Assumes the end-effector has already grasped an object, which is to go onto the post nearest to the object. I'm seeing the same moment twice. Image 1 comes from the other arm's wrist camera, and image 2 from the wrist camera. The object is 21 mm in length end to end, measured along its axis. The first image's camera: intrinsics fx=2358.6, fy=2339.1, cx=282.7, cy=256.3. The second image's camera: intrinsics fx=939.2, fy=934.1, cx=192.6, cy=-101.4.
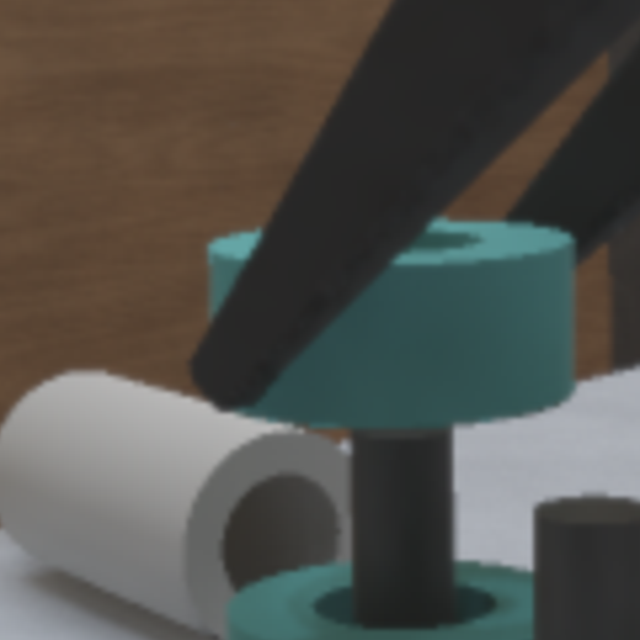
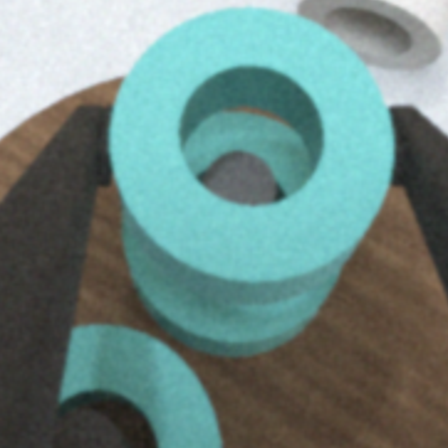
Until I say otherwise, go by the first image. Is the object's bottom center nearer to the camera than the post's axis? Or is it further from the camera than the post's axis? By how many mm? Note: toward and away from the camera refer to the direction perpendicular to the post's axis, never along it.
2 mm further
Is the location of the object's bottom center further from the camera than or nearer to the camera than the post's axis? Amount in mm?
2 mm further
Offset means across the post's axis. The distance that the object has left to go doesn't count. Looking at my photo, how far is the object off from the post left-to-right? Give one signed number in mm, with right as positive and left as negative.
-1 mm
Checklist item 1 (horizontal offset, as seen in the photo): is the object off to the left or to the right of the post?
Left
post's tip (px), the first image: (400, 428)
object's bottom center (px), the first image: (393, 393)
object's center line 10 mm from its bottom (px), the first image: (392, 322)
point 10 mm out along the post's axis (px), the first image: (399, 356)
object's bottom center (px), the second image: (245, 169)
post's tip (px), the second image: (239, 186)
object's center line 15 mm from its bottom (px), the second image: (249, 144)
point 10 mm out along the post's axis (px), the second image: (241, 170)
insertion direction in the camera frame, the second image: [0.00, 0.55, 0.83]
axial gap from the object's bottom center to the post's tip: 4 mm
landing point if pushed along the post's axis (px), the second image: (244, 176)
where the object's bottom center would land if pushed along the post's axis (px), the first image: (394, 425)
